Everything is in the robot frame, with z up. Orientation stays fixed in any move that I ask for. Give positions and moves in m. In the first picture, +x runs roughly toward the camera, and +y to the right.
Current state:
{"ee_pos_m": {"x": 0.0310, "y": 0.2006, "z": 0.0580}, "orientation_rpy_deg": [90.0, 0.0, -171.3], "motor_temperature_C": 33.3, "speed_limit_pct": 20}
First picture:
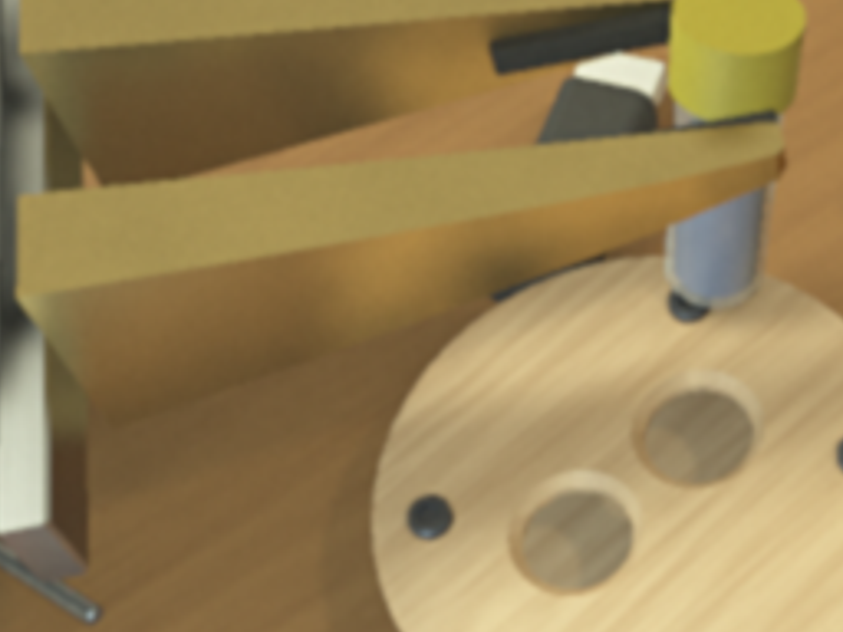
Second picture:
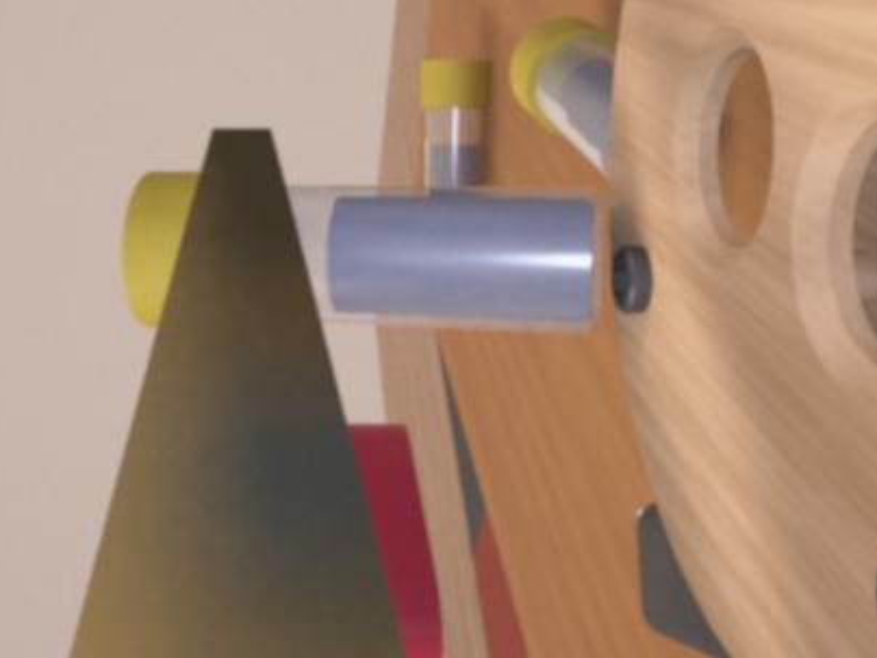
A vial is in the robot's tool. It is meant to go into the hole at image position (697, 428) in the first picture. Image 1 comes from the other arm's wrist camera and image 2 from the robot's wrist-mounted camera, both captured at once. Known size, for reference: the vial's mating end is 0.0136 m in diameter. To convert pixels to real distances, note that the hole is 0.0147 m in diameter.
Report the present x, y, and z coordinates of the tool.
{"x": 0.0310, "y": 0.2006, "z": 0.0580}
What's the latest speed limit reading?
20%
